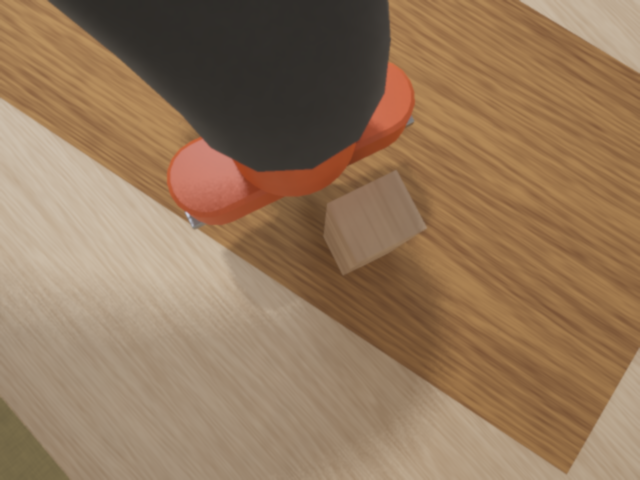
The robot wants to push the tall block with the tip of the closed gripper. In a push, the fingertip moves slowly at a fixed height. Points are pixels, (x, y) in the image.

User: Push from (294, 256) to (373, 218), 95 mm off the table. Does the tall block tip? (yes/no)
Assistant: yes
